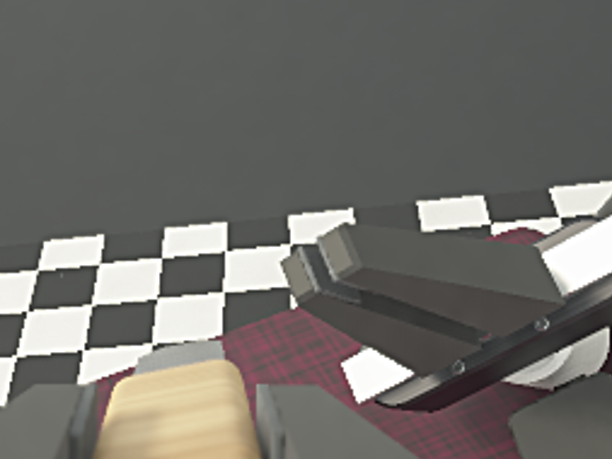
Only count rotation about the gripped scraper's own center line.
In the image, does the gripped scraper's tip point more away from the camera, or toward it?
Away
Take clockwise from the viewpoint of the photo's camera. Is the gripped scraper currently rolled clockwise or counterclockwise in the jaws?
Counterclockwise
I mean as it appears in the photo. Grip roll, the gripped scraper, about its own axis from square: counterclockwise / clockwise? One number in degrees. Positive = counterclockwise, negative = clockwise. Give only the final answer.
12
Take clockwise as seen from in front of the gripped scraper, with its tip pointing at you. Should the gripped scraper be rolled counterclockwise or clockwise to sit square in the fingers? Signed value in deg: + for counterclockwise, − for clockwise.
12
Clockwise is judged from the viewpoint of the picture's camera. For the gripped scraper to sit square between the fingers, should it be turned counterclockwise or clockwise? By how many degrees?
Clockwise, 12°
